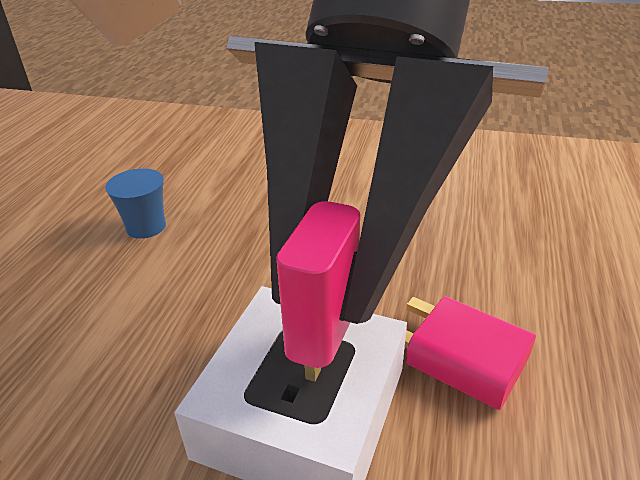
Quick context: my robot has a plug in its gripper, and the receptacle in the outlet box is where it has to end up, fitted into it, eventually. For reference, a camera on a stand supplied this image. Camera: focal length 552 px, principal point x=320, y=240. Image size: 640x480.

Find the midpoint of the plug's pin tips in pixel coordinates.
x=323, y=354

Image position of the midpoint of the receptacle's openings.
x=301, y=371

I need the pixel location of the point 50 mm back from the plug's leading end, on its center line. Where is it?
x=320, y=255

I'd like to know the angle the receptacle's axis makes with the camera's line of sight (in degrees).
40 deg

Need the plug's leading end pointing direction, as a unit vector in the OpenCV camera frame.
[0.02, 0.80, 0.60]

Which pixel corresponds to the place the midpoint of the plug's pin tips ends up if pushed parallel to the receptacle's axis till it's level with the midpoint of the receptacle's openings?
x=323, y=357

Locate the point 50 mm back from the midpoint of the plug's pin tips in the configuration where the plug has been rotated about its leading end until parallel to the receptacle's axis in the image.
x=320, y=255

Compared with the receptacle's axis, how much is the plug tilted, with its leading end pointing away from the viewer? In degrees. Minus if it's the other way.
0

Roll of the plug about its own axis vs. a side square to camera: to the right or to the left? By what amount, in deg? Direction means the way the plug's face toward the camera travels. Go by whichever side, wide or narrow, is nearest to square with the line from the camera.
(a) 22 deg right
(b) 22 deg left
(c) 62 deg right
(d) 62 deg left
b

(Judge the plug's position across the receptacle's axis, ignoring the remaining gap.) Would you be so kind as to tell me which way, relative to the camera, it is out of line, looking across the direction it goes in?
Away from the camera

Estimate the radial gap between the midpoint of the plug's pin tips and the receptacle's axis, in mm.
11.0 mm
